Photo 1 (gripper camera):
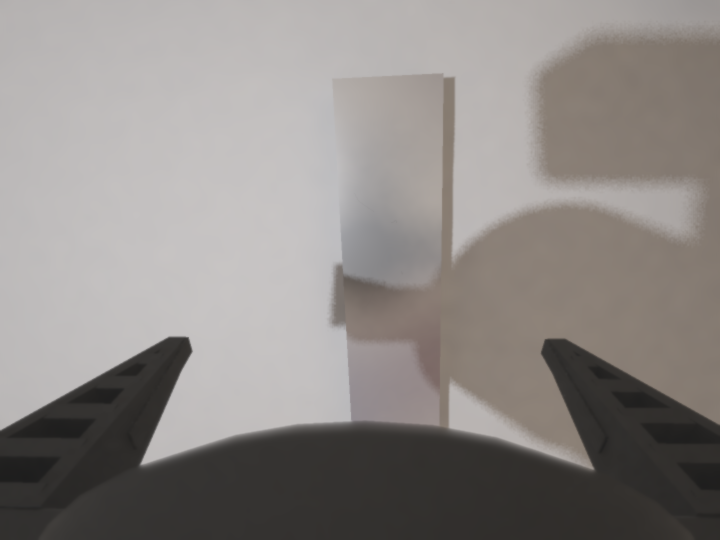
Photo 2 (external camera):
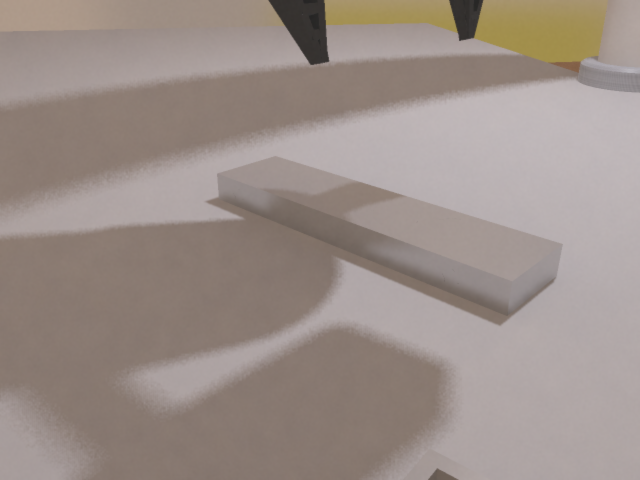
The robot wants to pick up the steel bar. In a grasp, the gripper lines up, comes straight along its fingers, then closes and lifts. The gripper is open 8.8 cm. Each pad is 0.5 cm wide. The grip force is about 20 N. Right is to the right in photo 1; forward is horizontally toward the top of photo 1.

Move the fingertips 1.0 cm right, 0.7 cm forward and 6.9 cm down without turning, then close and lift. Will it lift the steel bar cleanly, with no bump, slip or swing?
Yes.
